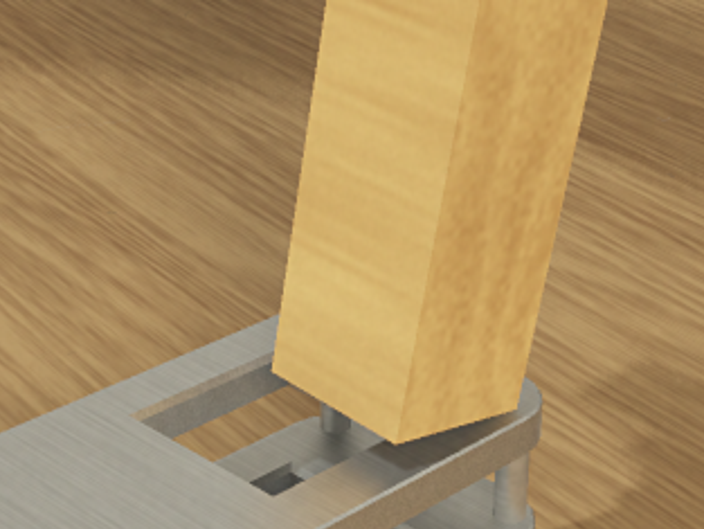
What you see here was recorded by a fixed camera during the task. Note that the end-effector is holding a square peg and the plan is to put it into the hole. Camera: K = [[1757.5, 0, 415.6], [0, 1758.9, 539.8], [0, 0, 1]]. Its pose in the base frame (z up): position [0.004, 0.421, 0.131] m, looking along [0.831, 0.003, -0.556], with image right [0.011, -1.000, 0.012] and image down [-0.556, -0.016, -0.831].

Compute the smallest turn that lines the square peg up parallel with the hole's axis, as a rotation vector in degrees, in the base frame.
[-9, -5, 0]
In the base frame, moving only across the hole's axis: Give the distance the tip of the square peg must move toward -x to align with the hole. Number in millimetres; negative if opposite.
2.3
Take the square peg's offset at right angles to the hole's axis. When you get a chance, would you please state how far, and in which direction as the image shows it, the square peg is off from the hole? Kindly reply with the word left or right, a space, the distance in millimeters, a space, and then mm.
right 16.0 mm
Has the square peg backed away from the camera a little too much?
Yes
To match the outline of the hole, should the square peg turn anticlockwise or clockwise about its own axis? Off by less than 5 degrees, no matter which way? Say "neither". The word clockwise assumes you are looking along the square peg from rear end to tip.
neither
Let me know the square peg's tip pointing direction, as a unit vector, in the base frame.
[-0.09, 0.16, -0.98]
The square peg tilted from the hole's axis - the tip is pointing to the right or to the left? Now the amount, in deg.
left, 10 degrees
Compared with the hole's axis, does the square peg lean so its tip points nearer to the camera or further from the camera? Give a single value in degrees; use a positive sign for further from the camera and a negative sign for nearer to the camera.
-5
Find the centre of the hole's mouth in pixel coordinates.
(280,415)
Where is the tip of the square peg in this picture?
(394,390)
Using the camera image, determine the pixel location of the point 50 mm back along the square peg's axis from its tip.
(461,31)
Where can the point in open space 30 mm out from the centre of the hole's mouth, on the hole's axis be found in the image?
(273,214)
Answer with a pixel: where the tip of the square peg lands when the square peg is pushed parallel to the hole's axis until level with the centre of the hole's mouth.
(394,409)
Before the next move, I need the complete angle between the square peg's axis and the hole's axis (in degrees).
11 degrees
